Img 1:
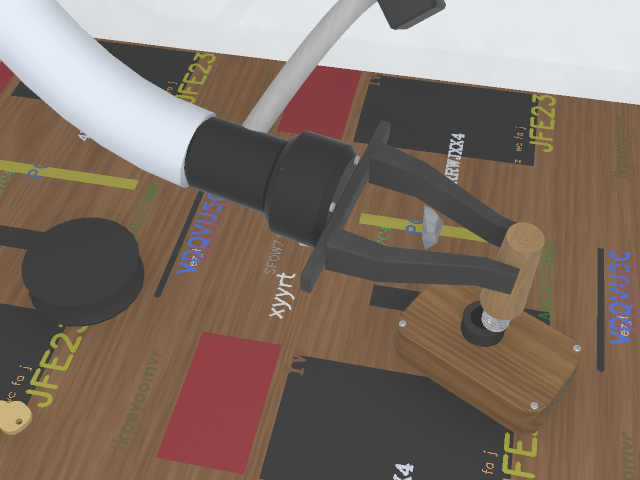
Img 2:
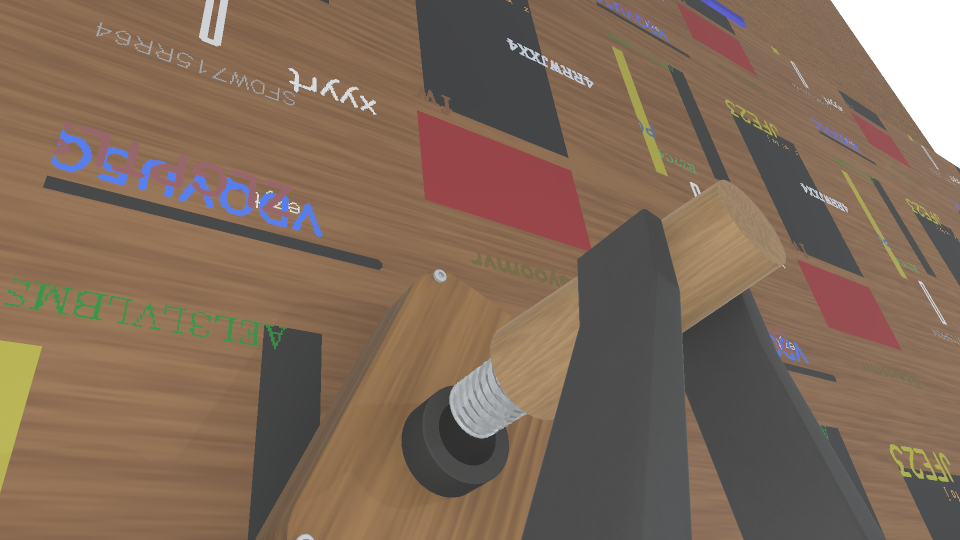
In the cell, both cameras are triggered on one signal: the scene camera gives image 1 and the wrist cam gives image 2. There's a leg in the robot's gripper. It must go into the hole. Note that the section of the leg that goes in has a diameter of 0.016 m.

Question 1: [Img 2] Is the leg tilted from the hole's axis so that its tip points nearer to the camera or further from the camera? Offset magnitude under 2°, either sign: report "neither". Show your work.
Tip at (473, 409)
50 mm back along its center line: (620, 309)
If it were straight, that would be at (605, 314)
The difference has a component of 16.7 px further from the camera
At about 2.82 px/mm, that's 16.7 / 2.82 = 5.9 mm
Its back end leans asin(5.9 / 50) = 7° that way, so its tip points nearer to the camera
So: Nearer
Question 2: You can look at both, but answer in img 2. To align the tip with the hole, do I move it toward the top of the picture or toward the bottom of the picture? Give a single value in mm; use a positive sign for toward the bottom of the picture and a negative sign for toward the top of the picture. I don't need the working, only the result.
+3.8
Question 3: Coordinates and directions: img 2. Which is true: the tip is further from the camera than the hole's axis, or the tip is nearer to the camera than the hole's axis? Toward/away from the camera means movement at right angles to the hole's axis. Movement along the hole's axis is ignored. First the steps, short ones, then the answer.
Img 2: tip at (473, 409), hole at (467, 432)
Img 1: tip at (495, 320), hole at (484, 317)
Let g be the gap along the axis, d the offset away from img 2's camera, and s the offset downward in img 2
s ≈ -3.8 mm
In img 2 it looks 4.1 mm out along the axis: 0.63 g + 0.78 d + 0.01 s = 4.1
In img 1 it looks -0.3 mm out along the axis: 0.61 g - 0.62 d - 0.5 s = -0.3
Solving: g = 1.0 mm, d = 4.5 mm
So: Further
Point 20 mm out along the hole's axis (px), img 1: (489, 296)
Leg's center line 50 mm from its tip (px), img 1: (512, 272)
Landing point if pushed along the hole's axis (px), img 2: (470, 411)
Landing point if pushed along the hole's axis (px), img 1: (494, 321)
